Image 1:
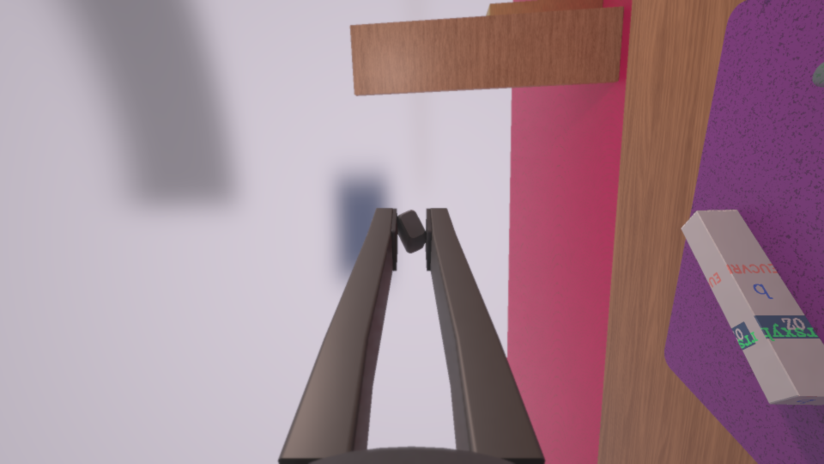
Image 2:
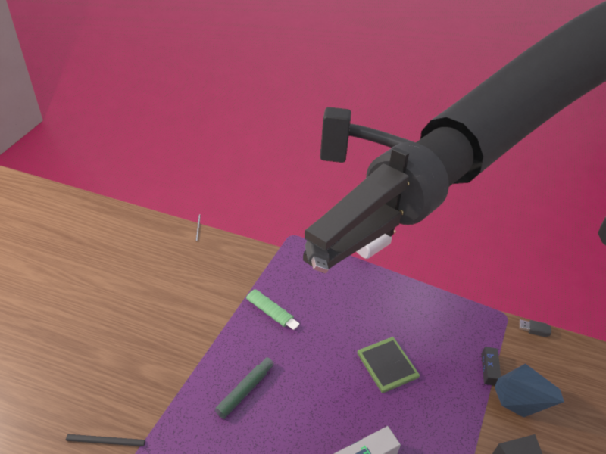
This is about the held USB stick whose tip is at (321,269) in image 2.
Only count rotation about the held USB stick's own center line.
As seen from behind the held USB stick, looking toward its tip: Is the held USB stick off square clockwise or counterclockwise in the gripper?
counterclockwise
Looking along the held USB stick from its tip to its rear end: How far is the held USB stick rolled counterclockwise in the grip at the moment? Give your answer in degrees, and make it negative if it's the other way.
-26.0
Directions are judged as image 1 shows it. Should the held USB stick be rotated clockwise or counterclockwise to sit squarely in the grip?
clockwise
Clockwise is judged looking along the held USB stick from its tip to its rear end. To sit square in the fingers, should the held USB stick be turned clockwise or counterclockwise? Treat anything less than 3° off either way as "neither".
counterclockwise
